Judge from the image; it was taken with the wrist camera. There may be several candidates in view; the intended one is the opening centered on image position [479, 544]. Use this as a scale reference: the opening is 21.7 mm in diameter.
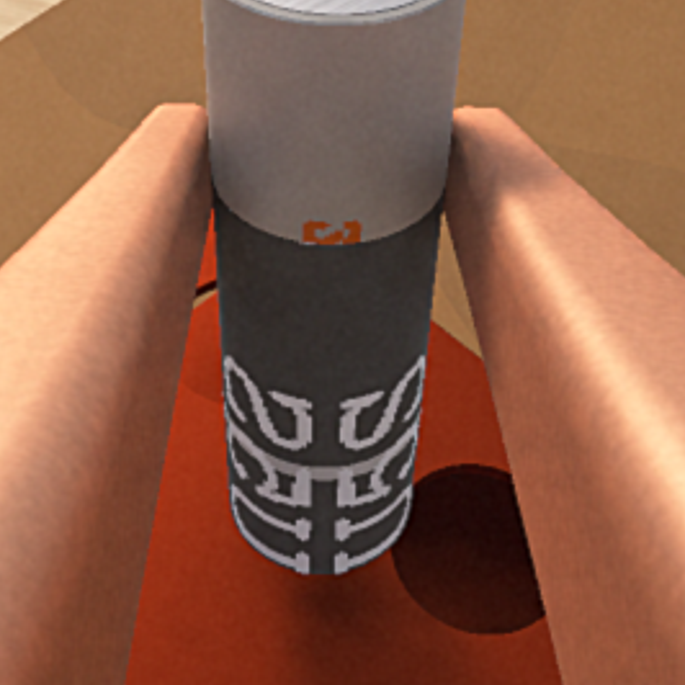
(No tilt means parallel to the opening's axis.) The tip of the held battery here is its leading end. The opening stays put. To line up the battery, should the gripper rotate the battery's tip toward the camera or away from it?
Rotate the tip 7.5° away from the camera.
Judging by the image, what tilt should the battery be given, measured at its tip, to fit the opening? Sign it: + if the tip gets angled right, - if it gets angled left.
-3.7°
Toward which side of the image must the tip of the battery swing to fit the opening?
Left
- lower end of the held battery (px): [319, 494]
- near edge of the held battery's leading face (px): [296, 573]
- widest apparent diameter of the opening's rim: 186 px
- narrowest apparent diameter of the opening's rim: 163 px
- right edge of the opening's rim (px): [568, 568]
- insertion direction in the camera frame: [-0.04, 0.69, 0.73]
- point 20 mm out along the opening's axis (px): [506, 462]
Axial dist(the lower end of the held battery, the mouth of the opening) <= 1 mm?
no
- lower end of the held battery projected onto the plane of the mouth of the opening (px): [316, 530]
